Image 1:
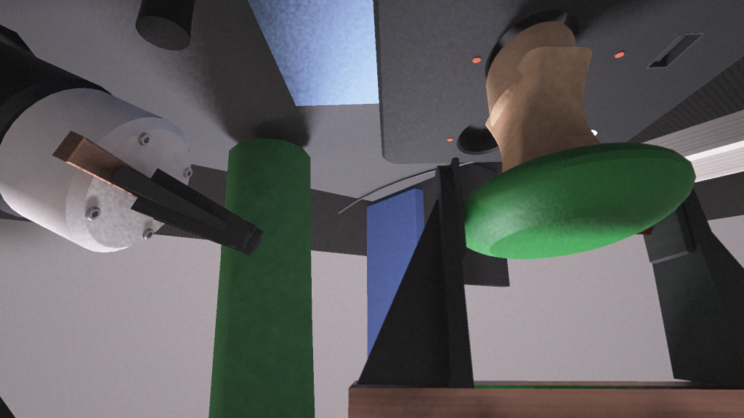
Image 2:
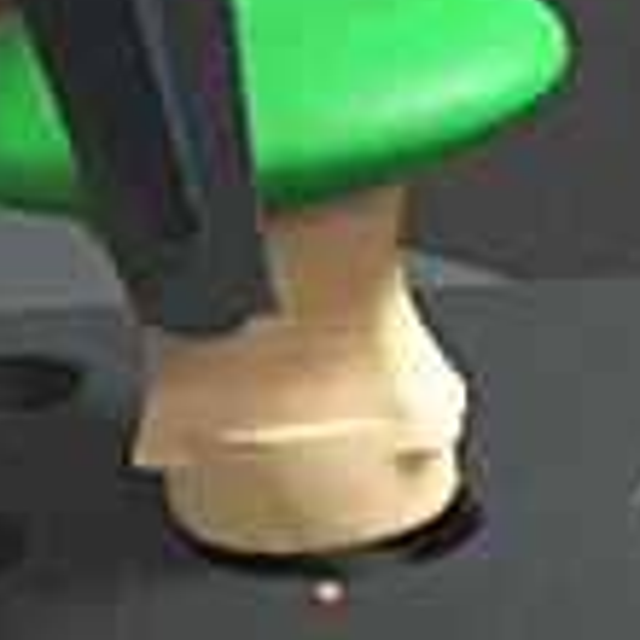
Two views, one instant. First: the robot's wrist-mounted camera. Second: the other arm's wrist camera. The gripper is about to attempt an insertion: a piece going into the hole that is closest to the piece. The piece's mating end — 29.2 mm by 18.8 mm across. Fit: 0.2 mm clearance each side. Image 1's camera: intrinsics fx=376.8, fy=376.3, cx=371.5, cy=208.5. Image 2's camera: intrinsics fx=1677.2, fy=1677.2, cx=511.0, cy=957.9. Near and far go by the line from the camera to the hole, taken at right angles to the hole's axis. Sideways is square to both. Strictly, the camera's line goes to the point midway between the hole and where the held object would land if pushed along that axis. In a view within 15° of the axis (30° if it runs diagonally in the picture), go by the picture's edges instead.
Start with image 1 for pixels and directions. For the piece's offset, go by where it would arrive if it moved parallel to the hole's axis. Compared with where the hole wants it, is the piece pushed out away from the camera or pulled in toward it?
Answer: Pulled in

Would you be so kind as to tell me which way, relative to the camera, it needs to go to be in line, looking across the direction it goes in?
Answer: Away from the camera

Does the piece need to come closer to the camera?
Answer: No.

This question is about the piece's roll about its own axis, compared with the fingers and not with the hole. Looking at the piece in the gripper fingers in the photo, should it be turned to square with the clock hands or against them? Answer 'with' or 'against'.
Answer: against

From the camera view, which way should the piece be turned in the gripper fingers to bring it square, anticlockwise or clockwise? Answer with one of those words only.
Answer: anticlockwise

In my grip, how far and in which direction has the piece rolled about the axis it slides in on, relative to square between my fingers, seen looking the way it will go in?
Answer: 4.6° clockwise

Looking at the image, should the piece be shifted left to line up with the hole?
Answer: No

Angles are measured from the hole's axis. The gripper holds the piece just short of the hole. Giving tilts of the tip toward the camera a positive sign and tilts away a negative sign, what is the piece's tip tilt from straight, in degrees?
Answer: -3.2°

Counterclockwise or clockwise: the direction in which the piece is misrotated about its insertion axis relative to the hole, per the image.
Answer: clockwise

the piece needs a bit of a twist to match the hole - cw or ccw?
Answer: ccw

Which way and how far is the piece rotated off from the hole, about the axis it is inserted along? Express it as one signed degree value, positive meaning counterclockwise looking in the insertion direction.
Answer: -4.4°
